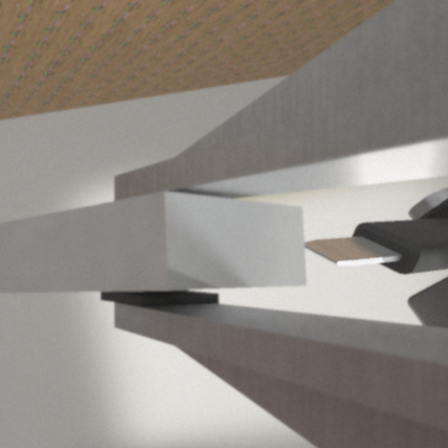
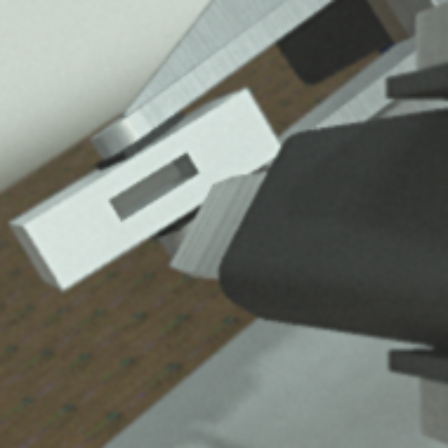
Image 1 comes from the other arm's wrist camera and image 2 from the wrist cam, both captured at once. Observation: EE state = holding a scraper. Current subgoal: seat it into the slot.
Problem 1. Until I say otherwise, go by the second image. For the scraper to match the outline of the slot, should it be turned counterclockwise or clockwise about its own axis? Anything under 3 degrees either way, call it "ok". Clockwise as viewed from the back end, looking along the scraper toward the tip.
Clockwise

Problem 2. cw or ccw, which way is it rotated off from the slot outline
ccw

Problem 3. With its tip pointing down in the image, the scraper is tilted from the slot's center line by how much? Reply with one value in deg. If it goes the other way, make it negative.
1

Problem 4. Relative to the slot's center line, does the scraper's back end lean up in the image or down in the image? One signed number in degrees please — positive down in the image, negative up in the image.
-1

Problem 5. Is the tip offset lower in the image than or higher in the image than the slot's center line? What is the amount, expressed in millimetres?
Lower, 6.8 mm

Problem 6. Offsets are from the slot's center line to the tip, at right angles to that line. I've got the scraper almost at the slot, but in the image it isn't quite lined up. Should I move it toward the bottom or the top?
top

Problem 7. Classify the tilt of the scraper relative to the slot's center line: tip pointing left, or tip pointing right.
Left

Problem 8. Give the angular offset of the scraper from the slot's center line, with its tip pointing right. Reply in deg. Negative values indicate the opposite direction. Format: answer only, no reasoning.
-8
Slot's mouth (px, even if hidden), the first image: (193, 256)
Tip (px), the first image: (318, 253)
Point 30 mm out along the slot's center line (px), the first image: (271, 258)
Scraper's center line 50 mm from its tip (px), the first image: (412, 245)
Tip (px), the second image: (193, 226)
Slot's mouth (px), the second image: (154, 186)
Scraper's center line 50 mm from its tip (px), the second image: (352, 224)
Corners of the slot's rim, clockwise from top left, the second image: (108, 200), (187, 151), (200, 173), (121, 222)
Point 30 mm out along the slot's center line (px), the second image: (184, 183)
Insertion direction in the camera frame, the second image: [-0.22, 0.00, 0.98]
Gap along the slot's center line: 69.5 mm
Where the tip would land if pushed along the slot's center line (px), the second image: (120, 221)
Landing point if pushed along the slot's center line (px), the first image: (161, 249)

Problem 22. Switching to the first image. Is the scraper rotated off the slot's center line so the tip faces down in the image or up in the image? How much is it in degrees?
Down, 4 degrees

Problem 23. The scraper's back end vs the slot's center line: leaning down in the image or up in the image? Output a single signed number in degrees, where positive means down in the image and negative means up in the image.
-4

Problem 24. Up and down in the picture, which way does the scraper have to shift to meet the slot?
Down

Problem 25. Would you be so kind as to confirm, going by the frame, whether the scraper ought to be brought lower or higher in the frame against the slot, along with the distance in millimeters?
Lower, 1.6 mm
